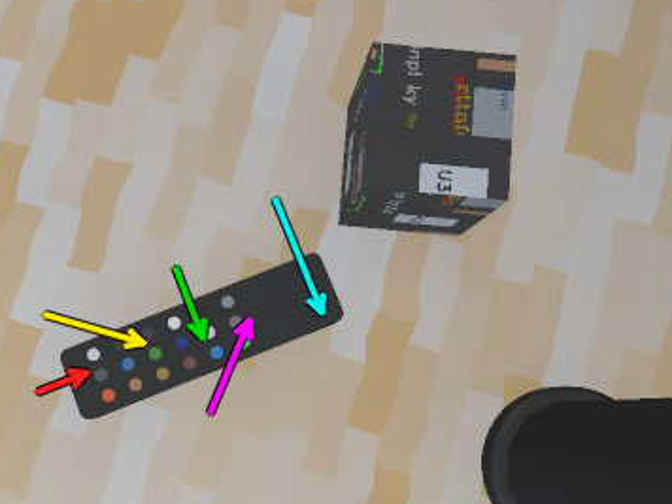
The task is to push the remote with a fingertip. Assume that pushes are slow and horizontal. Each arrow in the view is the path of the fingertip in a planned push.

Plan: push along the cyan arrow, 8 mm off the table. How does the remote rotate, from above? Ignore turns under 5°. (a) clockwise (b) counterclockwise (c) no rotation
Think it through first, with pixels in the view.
The push goes from (275, 199) to (321, 312).
In the view, it goes mostly down.
The center of mass is at (202, 336).
The push's line passes right of the center of mass.
Pushing down, right of the center of mass, turns it clockwise.
Answer: a
